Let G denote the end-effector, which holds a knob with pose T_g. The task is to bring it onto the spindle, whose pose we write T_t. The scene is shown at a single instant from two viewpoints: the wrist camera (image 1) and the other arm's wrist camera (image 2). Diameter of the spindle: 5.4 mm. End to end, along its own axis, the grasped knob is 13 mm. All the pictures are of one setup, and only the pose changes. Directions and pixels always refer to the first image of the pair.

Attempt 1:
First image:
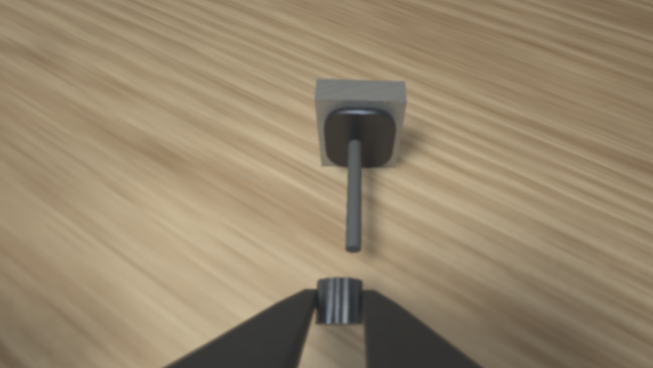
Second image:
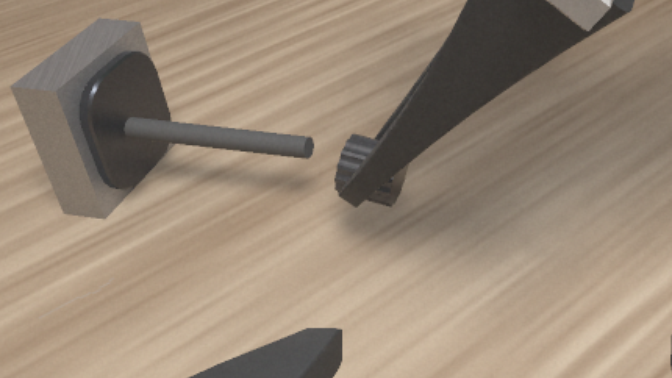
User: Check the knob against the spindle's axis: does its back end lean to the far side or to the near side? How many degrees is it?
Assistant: Far side, 11.6°
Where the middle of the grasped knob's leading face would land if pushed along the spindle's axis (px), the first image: (341, 249)

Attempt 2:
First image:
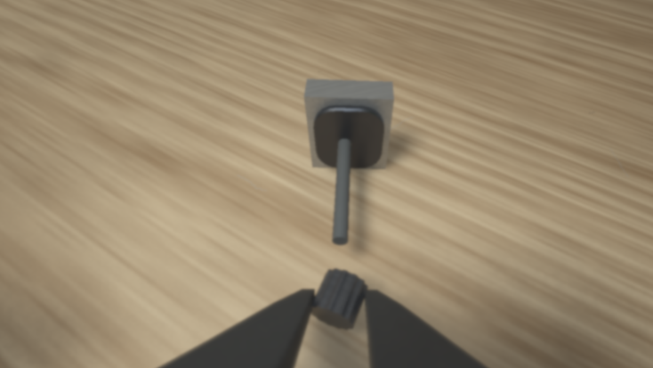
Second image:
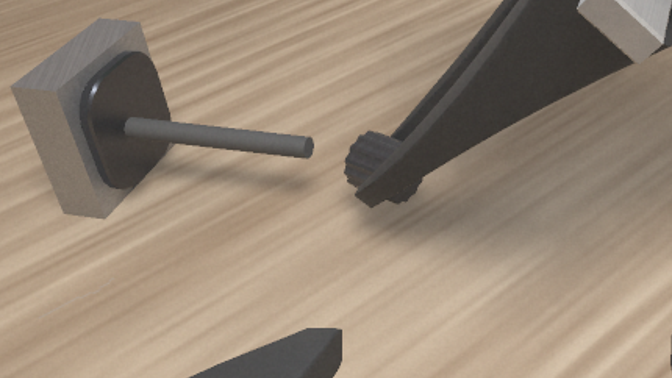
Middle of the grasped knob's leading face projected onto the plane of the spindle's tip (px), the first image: (348, 246)
